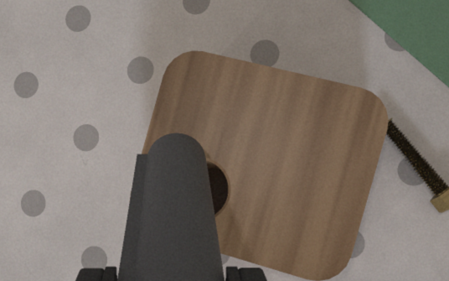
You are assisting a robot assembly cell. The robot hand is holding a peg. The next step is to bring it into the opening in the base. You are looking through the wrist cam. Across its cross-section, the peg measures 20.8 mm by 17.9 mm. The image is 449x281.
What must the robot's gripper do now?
Swing the peg's tail end 10.7 deg to the left and 27.3 deg toward the top of the picture, pivoting on its tip. Turn it 13.1 deg clockwise, as seen from its tail end. Shift the peg 4.9 mm to the right and 8.3 mm toward the bottom of the picture. Then slide it straight in.
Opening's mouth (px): (198, 189)
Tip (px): (176, 160)
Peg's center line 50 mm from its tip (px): (178, 245)
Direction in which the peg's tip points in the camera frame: [-0.02, -0.42, 0.91]

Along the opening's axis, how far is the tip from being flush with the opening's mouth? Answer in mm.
Can't tell exactly from nearly end-on: about 5 to 23 mm. A side view would help.
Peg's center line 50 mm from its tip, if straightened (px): (129, 138)
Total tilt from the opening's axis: 29.6 deg
